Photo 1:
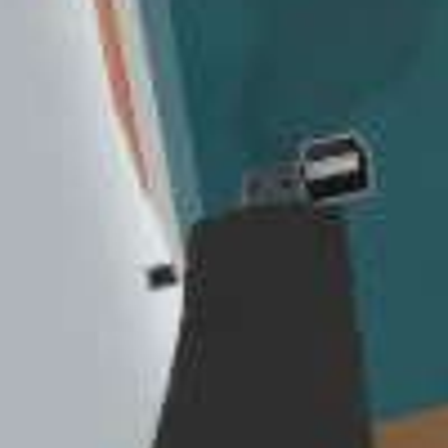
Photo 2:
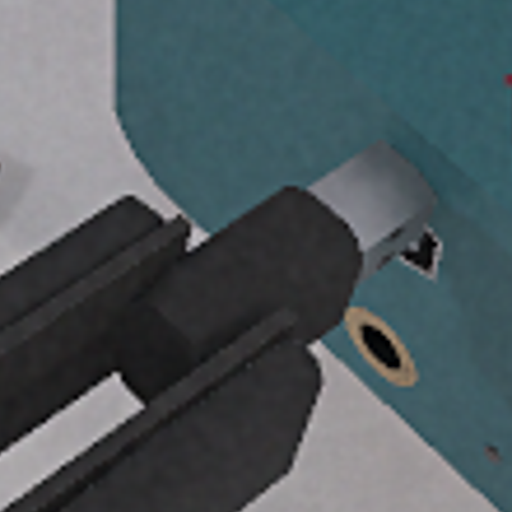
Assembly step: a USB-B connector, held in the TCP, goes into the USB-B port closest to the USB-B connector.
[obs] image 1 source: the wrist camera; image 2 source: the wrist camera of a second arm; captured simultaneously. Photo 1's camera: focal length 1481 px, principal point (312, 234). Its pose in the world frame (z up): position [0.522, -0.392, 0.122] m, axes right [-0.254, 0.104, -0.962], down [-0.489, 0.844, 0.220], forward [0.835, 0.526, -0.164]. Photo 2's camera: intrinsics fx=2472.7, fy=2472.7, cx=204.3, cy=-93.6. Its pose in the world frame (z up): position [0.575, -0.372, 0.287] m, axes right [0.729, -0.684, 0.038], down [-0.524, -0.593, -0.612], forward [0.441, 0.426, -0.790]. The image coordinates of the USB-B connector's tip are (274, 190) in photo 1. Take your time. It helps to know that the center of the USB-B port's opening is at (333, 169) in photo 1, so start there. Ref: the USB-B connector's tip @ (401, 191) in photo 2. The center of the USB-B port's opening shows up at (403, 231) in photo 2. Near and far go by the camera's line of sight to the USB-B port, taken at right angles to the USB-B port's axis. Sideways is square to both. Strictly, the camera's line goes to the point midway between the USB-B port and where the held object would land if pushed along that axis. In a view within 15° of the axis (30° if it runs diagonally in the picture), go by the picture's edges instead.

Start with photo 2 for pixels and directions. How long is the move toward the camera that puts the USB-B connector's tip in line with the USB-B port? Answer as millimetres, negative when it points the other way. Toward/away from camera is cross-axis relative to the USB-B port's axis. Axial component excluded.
-7.1
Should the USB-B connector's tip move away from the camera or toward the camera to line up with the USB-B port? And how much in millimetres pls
7.1 mm away
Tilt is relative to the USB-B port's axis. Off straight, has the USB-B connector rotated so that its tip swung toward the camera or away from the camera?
Away from the camera
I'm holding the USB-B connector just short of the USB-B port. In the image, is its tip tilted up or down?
Down
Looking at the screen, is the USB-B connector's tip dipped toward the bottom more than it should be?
Yes
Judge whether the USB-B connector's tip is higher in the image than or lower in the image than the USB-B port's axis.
higher
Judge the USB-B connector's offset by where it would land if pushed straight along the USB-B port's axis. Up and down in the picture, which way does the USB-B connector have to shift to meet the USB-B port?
Down
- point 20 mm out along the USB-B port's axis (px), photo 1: (382, 252)
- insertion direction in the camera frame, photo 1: [-0.25, -0.49, 0.83]
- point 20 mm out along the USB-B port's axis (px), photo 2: (247, 362)
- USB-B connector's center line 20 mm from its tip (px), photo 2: (251, 298)
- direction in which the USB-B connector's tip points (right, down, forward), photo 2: [0.69, -0.38, 0.62]
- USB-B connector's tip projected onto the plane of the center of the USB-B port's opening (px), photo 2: (409, 185)
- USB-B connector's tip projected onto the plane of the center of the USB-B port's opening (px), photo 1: (272, 186)
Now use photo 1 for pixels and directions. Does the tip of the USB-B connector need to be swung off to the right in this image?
No.
